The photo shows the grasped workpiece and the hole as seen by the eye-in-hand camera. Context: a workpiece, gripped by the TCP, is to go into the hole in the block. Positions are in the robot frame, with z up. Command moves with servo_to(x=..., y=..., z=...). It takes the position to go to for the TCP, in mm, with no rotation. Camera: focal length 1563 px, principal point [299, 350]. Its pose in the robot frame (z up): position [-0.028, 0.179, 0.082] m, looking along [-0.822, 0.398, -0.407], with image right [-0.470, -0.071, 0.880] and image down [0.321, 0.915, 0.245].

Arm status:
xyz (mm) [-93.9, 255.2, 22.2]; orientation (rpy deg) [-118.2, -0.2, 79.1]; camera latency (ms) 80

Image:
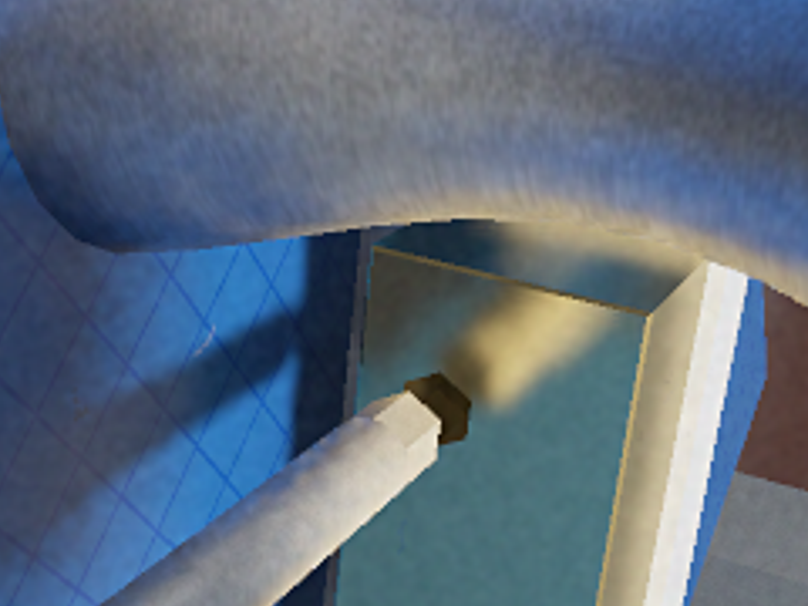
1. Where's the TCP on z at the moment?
22.2 mm

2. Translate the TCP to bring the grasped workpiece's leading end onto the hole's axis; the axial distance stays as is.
servo_to(x=-93.9, y=256.2, z=22.2)

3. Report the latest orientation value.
[-118.2, -0.2, 79.1]
